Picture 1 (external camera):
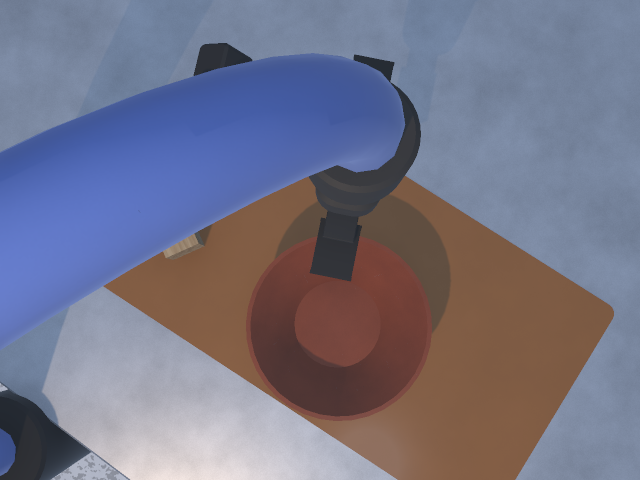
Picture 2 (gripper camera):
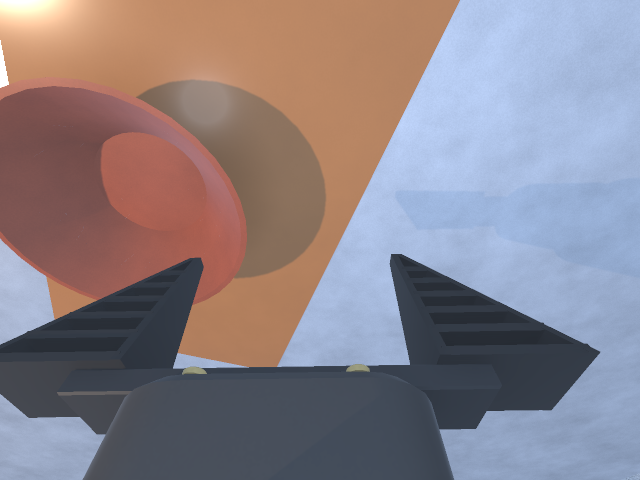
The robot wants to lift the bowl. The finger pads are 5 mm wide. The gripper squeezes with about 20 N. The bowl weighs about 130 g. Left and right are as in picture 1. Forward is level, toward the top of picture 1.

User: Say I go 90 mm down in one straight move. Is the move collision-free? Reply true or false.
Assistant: false
